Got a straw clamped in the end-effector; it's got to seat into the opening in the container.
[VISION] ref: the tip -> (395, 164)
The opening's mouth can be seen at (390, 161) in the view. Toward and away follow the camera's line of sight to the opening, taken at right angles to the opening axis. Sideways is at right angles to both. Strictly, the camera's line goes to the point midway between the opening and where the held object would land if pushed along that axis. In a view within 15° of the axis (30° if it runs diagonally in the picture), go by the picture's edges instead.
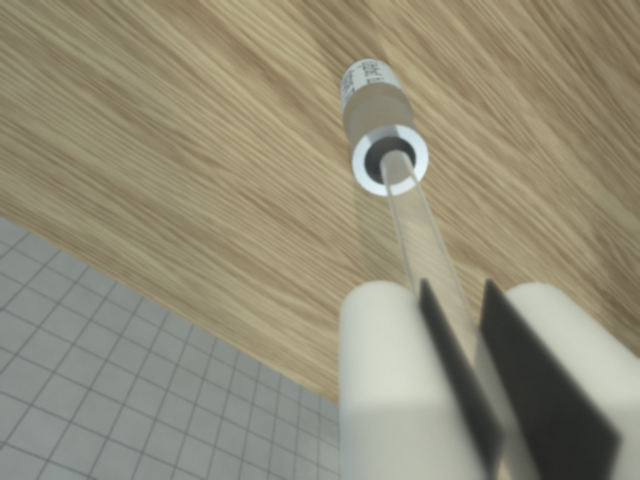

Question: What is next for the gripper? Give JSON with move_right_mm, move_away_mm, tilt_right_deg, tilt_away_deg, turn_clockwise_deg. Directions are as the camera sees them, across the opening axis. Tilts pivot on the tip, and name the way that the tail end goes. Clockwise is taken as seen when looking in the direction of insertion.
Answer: {"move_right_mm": -1.1, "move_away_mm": 1.5, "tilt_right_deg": 0, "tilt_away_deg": 0, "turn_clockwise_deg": 0}
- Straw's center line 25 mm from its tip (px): (409, 207)
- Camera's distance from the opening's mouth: 12.6 cm
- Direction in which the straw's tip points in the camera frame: [0.02, -0.53, 0.84]
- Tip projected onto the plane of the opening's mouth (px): (392, 156)
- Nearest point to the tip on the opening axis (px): (392, 170)
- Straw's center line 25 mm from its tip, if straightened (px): (408, 207)
